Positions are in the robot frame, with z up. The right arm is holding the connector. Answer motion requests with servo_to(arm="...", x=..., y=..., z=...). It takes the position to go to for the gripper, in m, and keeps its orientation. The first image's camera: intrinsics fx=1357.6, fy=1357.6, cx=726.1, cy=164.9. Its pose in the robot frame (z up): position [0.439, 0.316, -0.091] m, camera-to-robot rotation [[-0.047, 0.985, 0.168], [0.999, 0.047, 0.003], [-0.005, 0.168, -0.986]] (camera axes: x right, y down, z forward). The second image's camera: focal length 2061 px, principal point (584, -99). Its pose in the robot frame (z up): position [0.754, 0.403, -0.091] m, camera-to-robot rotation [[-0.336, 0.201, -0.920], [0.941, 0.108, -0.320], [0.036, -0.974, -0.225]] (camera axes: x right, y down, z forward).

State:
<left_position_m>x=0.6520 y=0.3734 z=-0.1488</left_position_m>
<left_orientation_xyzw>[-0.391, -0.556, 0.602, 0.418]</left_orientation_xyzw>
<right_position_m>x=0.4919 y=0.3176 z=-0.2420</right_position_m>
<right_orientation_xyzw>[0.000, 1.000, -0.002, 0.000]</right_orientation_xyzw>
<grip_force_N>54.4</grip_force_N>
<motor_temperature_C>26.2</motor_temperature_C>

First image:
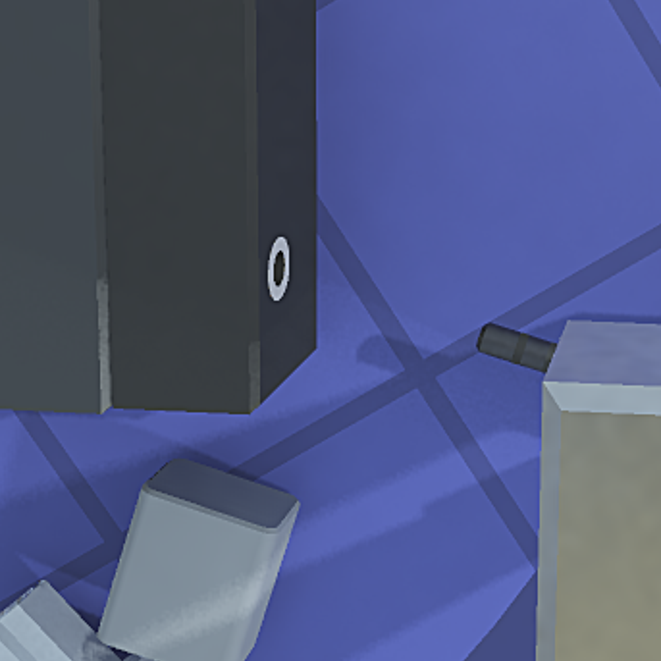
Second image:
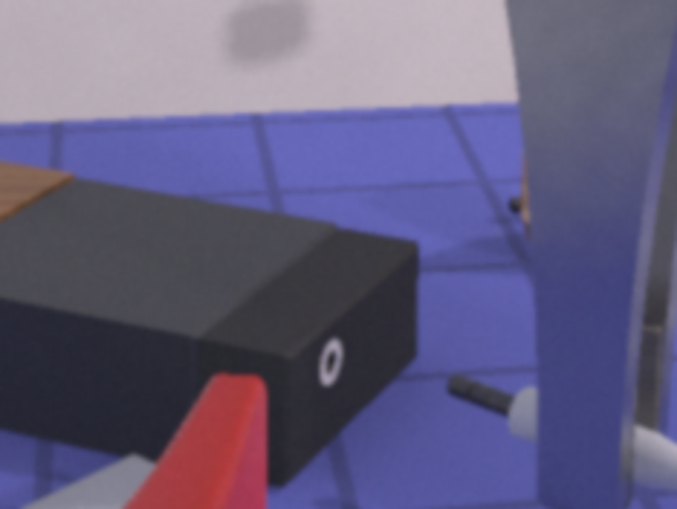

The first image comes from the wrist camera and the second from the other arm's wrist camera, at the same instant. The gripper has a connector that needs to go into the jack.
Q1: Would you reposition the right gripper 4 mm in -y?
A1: servo_to(arm="right", x=0.4919, y=0.3136, z=-0.2420)
